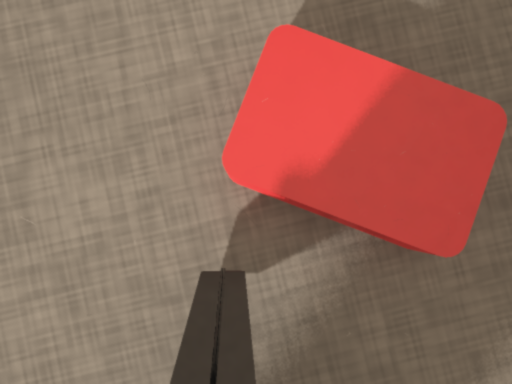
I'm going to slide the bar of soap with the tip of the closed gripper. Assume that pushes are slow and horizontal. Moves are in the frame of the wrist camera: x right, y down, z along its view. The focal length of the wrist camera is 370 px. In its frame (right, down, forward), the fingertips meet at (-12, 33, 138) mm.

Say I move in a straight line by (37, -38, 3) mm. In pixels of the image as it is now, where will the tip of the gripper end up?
(321, 180)

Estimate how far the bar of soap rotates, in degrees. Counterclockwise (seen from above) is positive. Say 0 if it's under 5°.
0

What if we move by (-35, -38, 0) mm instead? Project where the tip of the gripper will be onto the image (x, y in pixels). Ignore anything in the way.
(129, 178)

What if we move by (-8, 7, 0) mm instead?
(203, 299)
